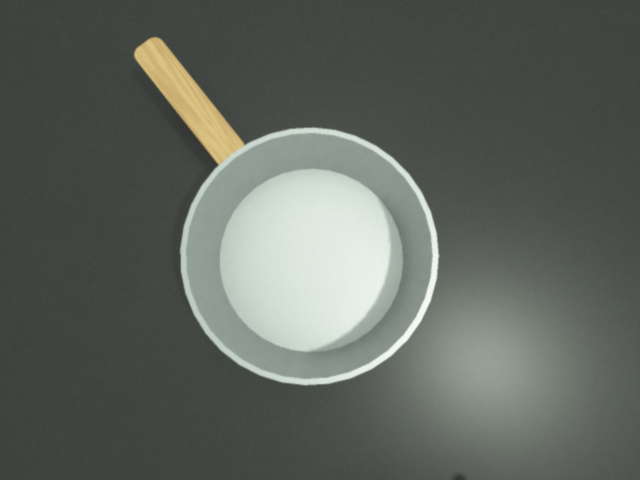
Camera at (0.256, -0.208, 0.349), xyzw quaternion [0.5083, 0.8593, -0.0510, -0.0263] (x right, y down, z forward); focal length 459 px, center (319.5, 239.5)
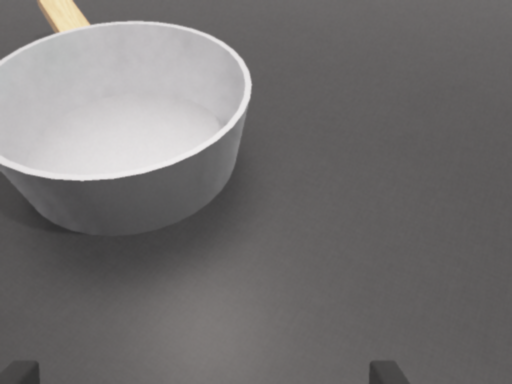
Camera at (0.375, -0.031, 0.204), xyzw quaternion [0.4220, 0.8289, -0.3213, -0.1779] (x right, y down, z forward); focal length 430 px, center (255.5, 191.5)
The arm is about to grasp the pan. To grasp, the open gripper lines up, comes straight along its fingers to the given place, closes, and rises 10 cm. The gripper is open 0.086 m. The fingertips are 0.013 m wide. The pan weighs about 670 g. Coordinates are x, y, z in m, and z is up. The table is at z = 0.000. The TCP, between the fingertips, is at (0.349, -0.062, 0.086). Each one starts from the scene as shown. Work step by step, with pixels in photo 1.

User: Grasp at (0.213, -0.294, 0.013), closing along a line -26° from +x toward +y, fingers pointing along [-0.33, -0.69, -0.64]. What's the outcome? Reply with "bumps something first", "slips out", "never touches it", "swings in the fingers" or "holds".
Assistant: Open fingertips: (202, 218) and (297, 153)
Their height above the table: 0.013 m
Way in: a finger hits the pan at (200, 242).
Answer: bumps something first

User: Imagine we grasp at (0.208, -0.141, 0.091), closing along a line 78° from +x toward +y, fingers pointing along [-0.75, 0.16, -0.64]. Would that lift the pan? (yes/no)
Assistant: Open fingertips: (409, 224) and (530, 325)
Their height above the table: 0.091 m
Way in: clear.
Between the pads: nothing. They close 0.038 m to the side of it.
Answer: no
